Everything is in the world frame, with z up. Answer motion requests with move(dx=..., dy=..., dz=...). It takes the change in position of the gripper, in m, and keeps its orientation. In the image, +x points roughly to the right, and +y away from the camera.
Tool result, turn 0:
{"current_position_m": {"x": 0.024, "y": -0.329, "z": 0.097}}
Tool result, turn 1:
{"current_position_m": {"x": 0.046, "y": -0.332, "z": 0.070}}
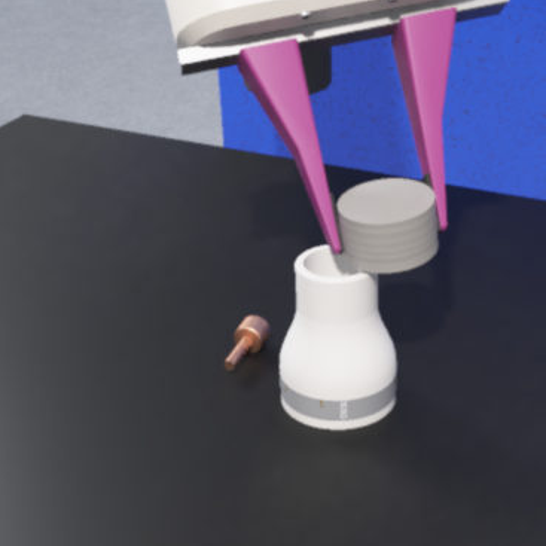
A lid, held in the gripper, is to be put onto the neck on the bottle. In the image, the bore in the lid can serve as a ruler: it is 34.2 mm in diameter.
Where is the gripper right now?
{"x": 0.046, "y": -0.332, "z": 0.070}

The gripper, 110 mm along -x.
move(dx=-0.110, dy=0.000, dz=0.000)
